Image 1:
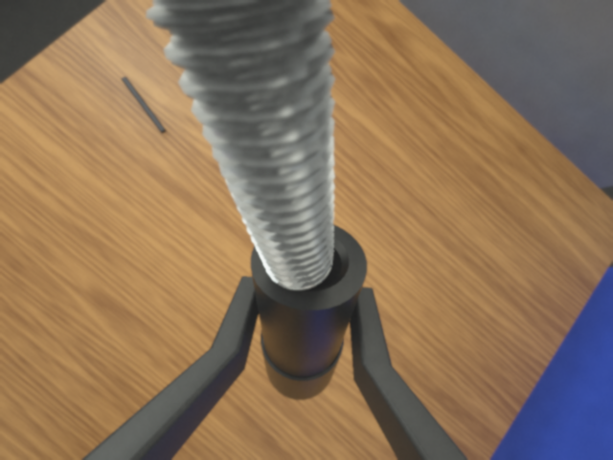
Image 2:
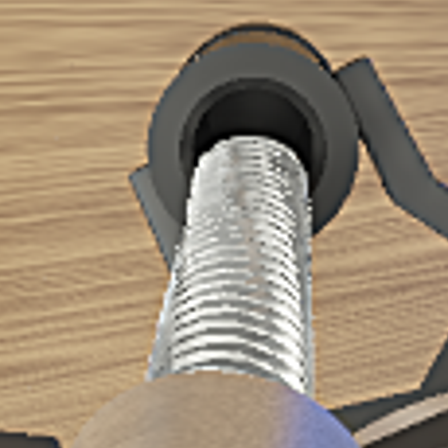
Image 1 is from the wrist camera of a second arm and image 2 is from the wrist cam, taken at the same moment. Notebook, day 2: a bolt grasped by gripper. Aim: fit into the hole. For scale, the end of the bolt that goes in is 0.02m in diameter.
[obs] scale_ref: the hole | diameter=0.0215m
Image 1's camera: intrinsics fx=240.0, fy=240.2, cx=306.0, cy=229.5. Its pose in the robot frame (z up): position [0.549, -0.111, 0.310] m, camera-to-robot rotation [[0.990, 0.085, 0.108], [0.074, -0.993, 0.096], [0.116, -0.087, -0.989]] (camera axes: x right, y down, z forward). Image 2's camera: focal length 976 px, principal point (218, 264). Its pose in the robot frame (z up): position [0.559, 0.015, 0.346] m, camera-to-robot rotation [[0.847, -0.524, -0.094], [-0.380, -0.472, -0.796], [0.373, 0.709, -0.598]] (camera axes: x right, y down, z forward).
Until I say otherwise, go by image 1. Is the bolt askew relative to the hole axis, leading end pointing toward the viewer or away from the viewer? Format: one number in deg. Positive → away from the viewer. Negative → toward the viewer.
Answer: 11
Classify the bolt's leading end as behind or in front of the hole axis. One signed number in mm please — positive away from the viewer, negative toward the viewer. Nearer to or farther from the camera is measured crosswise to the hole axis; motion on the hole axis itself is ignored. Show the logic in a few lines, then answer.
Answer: Leading end at (299, 259), hole at (309, 256)
Gap along the axis ≈ 3.8 mm
Pushed straight in, it lands at (299, 267)
Its miss has a component of 11.9 px toward the viewer
Scale that way ≈ 2.51 px/mm
Offset = 11.9 / 2.51 = 4.7 mm
So: -4.7
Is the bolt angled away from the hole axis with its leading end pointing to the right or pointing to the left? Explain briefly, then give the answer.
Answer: Leading end at (299, 259)
50 mm back along its center line: (256, 65)
If it were straight, that would be at (309, 47)
The difference has a component of 45.7 px to the left
At about 7.18 px/mm, that's 45.7 / 7.18 = 6.4 mm
Its back end leans asin(6.4 / 50) = 7° that way, so its leading end points to the right
So: right
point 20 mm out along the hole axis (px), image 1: (313, 206)
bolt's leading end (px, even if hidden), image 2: (251, 187)
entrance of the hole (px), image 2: (252, 151)
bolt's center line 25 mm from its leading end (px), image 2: (243, 254)
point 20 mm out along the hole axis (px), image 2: (251, 171)
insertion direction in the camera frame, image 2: [0.05, -0.26, 0.96]
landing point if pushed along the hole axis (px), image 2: (251, 183)
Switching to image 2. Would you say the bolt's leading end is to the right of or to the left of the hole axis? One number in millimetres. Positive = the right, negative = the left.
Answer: -0.2
